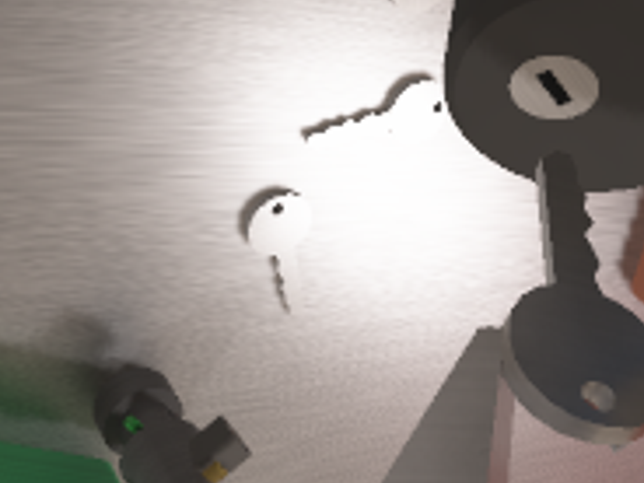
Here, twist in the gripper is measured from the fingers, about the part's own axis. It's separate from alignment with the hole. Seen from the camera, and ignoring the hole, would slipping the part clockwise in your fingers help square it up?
No

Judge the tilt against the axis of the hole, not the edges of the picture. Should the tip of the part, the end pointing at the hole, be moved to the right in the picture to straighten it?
Yes

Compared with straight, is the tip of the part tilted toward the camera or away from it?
The tip is tilted 9.8° away from the camera.

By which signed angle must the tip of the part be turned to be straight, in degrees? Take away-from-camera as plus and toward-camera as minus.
-9.8°

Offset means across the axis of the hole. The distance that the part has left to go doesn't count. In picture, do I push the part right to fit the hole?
No

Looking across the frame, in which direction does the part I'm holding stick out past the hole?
To the right.

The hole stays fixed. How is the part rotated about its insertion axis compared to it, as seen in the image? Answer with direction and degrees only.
counterclockwise 36.0 degrees

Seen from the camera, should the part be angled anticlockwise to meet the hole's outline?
No

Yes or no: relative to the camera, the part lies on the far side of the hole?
No

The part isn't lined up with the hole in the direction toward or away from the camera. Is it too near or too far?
Too near

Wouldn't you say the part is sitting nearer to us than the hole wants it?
Yes
